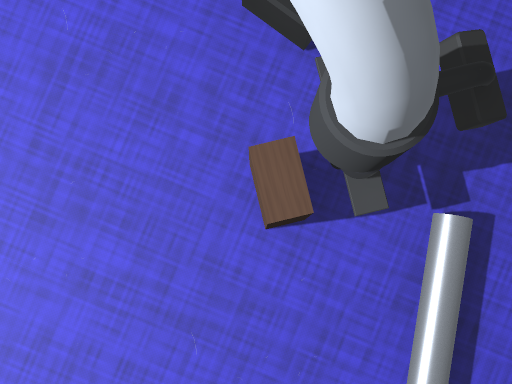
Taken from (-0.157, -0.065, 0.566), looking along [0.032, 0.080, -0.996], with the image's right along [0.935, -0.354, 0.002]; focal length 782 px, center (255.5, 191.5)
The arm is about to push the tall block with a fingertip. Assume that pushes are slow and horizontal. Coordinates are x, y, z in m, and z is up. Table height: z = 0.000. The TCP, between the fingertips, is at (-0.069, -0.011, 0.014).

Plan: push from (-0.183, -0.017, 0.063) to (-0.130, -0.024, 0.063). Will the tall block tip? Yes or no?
Yes
